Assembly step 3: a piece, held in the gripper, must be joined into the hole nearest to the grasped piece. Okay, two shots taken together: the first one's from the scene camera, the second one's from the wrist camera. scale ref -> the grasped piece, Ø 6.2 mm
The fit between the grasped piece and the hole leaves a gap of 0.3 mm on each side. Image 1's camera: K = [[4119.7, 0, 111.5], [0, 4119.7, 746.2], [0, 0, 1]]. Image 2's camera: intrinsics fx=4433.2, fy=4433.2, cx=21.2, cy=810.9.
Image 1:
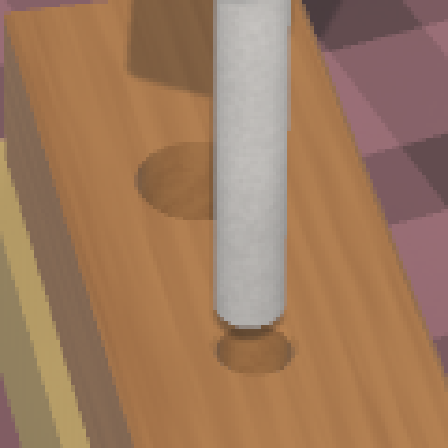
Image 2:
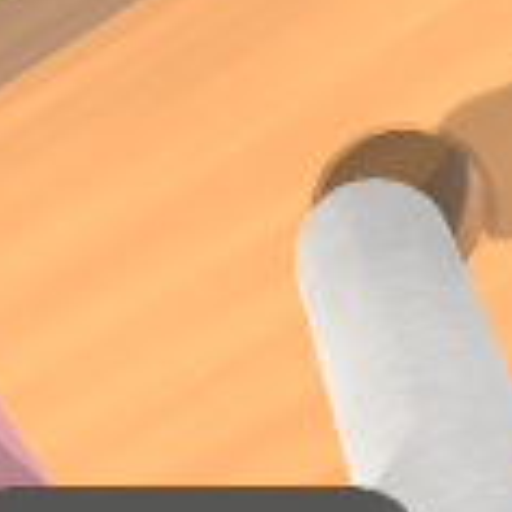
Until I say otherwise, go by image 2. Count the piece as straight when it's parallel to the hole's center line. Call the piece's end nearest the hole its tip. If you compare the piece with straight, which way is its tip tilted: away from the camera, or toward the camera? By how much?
Away from the camera, 2 degrees

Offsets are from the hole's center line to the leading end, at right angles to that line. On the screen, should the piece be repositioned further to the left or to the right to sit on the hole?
It should be repositioned further to the right.
